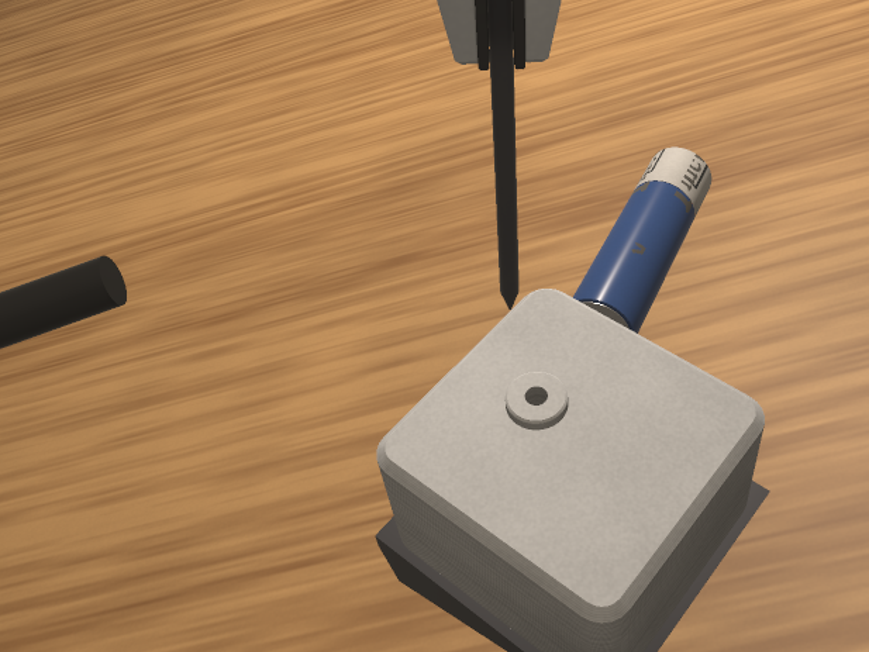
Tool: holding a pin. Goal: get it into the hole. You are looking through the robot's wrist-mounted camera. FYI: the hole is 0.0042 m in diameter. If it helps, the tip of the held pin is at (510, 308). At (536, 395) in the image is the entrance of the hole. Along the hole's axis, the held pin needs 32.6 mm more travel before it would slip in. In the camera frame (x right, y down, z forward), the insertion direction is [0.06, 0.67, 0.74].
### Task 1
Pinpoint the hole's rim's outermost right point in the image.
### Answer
(547, 394)
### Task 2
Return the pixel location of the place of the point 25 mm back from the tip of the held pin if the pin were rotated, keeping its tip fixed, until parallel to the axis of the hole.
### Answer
(498, 190)
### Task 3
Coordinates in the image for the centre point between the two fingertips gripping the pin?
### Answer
(500, 33)
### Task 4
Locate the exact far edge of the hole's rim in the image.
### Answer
(535, 386)
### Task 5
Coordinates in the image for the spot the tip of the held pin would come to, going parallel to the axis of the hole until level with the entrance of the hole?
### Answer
(521, 426)
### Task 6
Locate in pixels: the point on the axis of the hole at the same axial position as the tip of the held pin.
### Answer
(527, 277)
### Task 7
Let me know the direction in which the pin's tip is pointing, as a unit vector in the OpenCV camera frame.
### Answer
[0.02, 0.67, 0.74]
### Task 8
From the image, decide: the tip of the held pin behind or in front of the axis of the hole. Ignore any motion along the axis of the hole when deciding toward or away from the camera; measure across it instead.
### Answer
in front
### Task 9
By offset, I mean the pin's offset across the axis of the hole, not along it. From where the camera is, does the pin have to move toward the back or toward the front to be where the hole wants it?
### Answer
back
